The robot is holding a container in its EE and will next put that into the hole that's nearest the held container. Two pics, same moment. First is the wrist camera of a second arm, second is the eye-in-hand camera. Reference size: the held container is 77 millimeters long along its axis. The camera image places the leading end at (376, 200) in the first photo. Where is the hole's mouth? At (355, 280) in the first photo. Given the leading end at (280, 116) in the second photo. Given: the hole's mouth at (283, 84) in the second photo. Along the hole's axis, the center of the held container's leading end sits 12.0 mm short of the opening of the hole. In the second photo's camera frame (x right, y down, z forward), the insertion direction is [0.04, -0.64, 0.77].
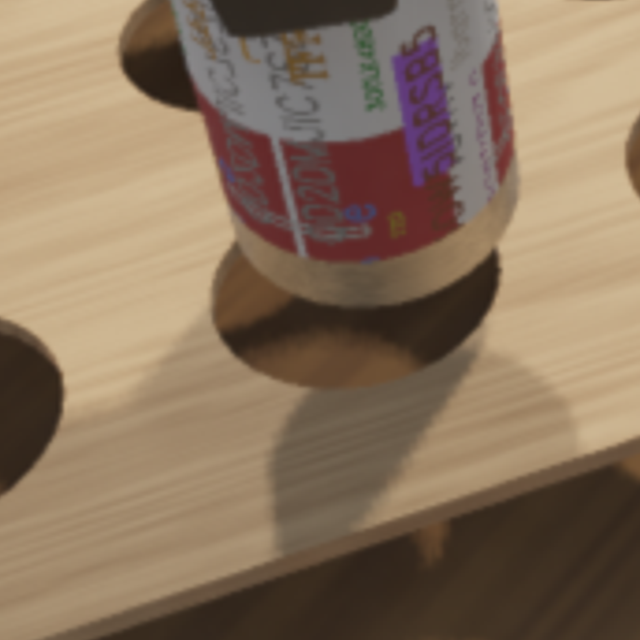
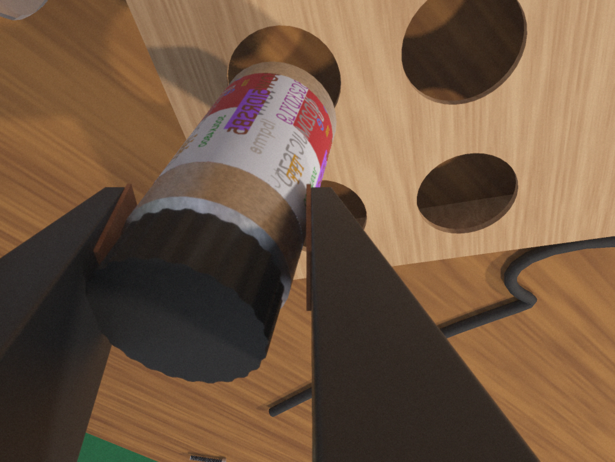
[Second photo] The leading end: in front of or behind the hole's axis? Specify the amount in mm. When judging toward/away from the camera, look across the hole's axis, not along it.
Behind, 4.2 mm
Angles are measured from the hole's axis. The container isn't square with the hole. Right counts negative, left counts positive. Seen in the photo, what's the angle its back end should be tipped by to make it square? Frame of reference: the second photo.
-8.2°
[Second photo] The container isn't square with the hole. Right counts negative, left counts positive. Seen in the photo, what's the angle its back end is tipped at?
8.2°
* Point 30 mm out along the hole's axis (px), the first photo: (315, 82)
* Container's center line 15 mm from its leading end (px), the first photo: (359, 112)
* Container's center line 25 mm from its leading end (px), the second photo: (257, 161)
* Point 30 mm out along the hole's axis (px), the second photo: (275, 133)
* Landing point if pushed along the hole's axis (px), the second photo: (283, 98)
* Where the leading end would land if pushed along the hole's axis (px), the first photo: (390, 276)
